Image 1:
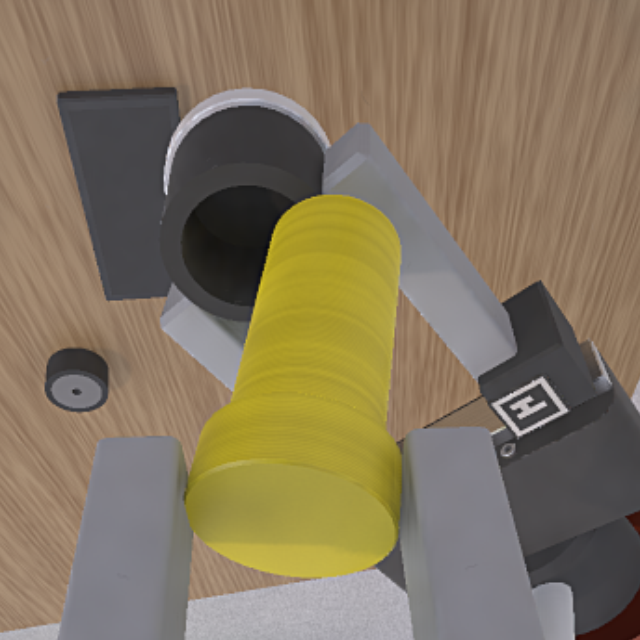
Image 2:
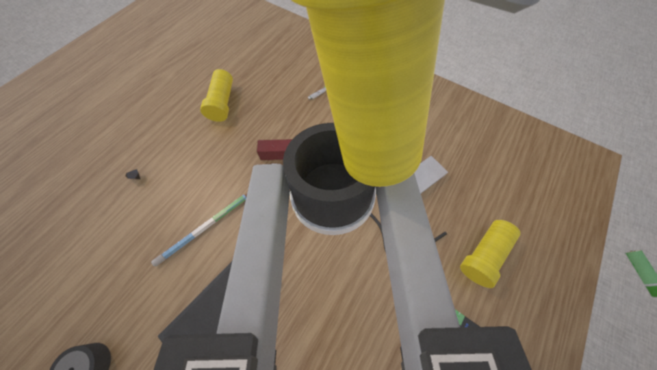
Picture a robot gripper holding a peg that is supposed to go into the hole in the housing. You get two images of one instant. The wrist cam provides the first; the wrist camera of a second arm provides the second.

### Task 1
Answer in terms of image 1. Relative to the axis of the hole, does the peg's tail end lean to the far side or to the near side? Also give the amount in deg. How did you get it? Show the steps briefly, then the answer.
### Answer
Tip at (335, 254)
50 mm back along its center line: (306, 424)
If it were straight, that would be at (351, 412)
The difference has a component of 13.0 px to the far side
At about 3.83 px/mm, that's 13.0 / 3.83 = 3.4 mm
Its tail end leans asin(3.4 / 50) = 4° that way, so its tip points to the near side
Answer: Far side, 4°
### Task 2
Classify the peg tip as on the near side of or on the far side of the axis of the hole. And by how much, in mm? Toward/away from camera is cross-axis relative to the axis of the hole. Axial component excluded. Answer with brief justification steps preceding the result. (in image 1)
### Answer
Image 1: tip at (335, 254), hole at (249, 250)
Image 2: tip at (381, 154), hole at (331, 158)
Let g be the gap along the axis, d the offset away from image 1's camera, and s the offset to the right in image 1
s ≈ 20.0 mm
In image 1 it looks -0.2 mm out along the axis: 0.54 g + 0.84 d - 0.09 s = -0.2
In image 2 it looks 0.7 mm out along the axis: 0.6 g - 0.61 d - 0.51 s = 0.7
Solving: g = 12.2 mm, d = -5.9 mm
Answer: Near side, 5.9 mm
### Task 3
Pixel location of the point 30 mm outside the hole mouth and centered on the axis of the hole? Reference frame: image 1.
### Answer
(246, 329)
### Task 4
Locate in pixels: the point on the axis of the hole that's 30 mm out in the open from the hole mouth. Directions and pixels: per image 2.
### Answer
(329, 104)
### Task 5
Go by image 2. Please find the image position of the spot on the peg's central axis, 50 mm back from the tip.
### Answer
(374, 11)
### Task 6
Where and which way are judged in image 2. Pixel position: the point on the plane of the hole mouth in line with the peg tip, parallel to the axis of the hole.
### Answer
(377, 172)
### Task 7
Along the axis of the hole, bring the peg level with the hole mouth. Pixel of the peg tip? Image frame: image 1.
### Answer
(332, 224)
